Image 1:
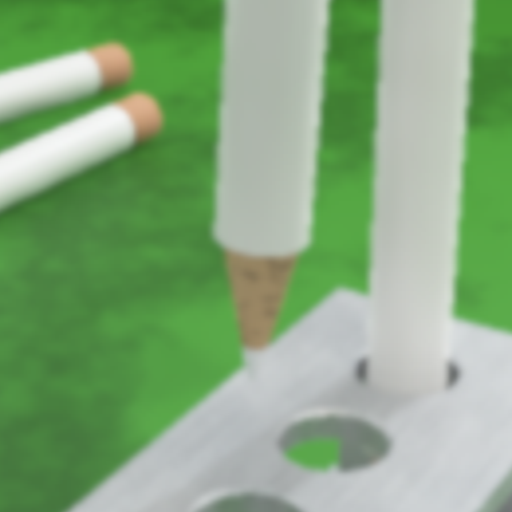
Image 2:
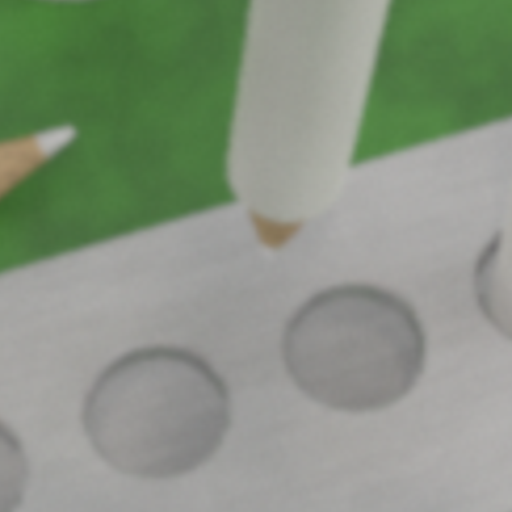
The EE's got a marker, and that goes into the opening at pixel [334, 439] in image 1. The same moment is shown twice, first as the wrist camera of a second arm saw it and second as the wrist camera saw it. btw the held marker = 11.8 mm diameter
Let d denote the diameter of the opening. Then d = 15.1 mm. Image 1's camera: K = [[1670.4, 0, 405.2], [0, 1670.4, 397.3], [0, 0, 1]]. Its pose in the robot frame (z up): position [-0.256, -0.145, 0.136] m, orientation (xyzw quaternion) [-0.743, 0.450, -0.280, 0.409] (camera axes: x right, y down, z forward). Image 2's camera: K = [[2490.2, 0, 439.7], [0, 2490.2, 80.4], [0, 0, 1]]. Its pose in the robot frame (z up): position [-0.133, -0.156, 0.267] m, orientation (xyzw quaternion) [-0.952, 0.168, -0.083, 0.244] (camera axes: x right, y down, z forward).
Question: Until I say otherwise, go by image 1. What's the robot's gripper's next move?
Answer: Swing the marker's back end 3 degrees left and 2 degrees to the near side, pivoting on its lower end. Move the marker 10.9 mm right and 2.1 mm to the far side. Then push it straight in.

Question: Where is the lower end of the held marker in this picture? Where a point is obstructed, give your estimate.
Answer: (252, 378)

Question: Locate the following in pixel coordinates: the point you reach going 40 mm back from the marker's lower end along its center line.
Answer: (272, 83)

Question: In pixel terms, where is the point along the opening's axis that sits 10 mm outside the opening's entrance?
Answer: (335, 376)

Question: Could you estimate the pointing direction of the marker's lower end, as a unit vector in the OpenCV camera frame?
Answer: [-0.10, 0.88, 0.47]

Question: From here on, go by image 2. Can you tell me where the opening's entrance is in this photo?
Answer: (355, 343)

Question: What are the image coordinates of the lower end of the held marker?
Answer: (269, 254)

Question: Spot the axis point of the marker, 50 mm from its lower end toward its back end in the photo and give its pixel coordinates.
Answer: (316, 17)

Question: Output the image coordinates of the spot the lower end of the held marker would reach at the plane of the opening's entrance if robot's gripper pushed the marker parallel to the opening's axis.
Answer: (268, 296)

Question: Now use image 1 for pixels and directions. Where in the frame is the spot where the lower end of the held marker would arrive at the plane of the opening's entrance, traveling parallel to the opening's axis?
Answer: (252, 447)
